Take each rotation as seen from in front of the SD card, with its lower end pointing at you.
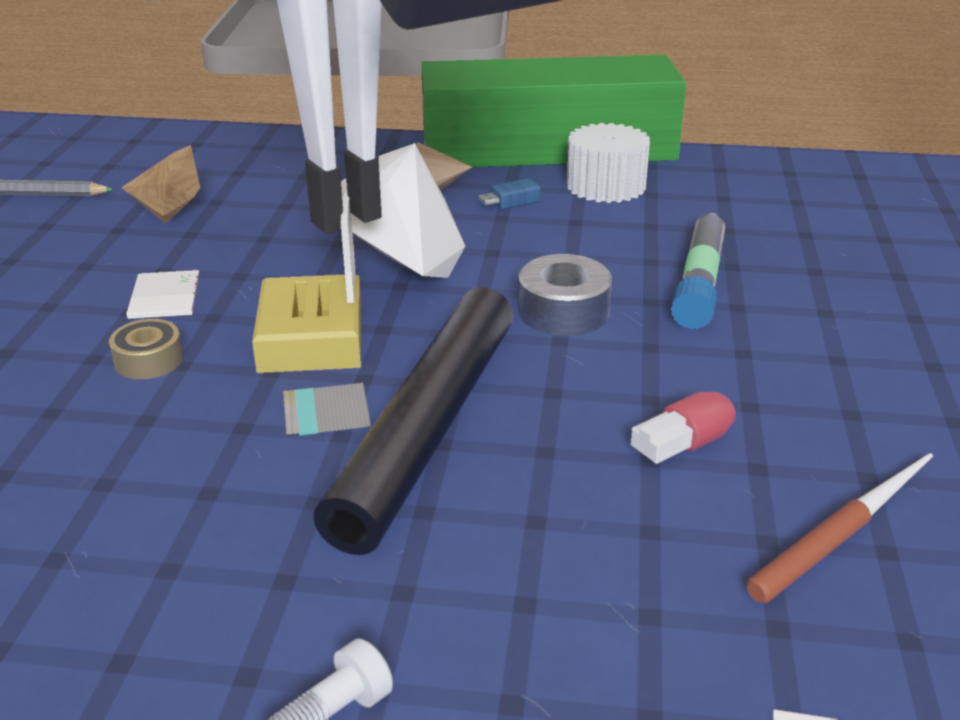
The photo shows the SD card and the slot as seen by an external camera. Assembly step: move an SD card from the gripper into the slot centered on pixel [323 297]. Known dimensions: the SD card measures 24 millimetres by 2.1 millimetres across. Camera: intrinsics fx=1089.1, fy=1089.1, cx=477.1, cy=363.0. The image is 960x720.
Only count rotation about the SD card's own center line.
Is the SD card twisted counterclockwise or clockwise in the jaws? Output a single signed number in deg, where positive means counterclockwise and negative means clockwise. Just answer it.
+30

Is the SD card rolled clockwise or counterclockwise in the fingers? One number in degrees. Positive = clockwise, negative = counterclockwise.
-30
